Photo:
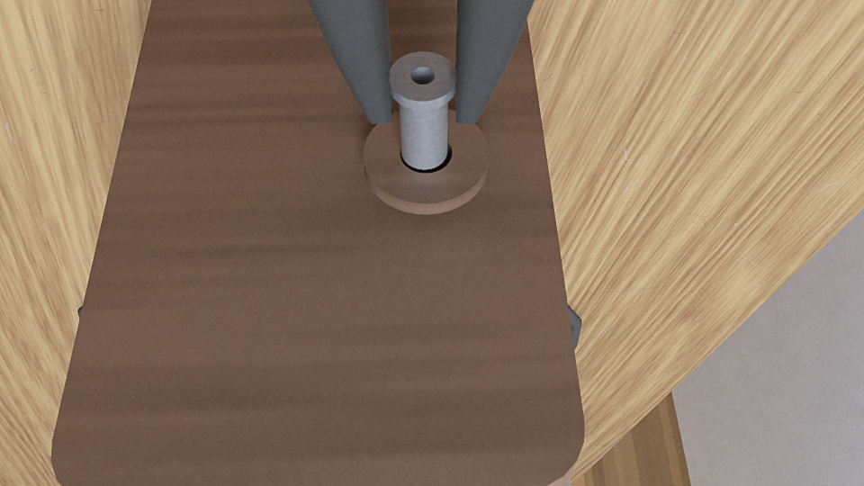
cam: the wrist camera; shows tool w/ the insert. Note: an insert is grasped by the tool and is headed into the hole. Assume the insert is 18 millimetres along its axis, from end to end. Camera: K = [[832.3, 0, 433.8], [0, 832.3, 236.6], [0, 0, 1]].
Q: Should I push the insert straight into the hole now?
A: Yes. It's lined up and straight, so push it straight in.
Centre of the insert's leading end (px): [424, 151]
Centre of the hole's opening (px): [426, 152]
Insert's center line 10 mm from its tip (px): [423, 112]
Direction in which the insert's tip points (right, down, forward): [0.00, 0.56, 0.83]
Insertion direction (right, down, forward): [0.00, 0.55, 0.83]
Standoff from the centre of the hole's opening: 0 mm
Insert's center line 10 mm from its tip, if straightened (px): [423, 112]
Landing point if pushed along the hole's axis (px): [424, 152]
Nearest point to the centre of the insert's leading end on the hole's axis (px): [426, 152]
